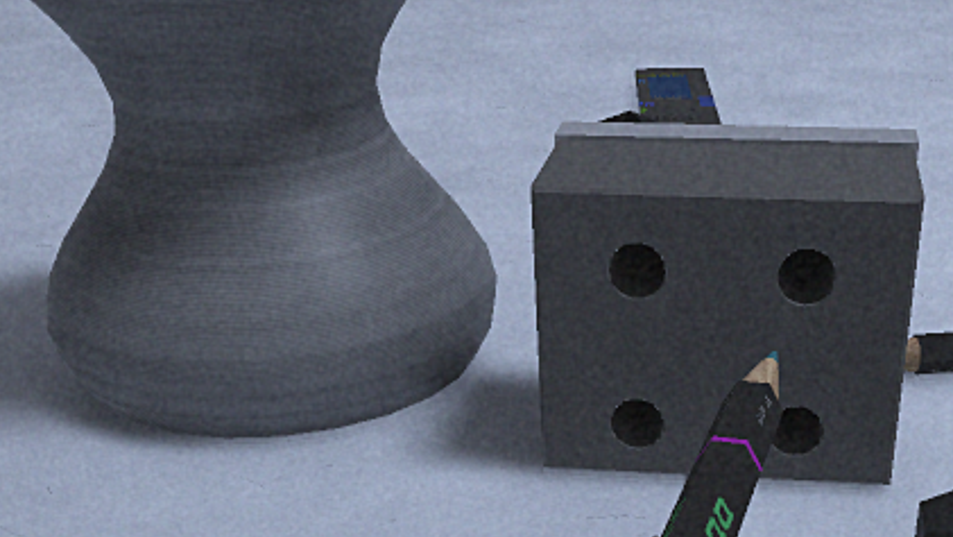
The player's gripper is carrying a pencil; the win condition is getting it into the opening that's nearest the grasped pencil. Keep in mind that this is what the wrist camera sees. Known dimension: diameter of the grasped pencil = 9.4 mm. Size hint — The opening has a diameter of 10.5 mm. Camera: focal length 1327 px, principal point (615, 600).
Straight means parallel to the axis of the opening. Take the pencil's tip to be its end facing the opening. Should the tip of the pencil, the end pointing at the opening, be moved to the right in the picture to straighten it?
No
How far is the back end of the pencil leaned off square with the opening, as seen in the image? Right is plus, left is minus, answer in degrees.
-8°
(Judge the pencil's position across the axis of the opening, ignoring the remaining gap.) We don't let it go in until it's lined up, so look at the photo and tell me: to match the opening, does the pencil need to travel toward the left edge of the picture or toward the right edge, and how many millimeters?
Toward the right edge, 5 mm
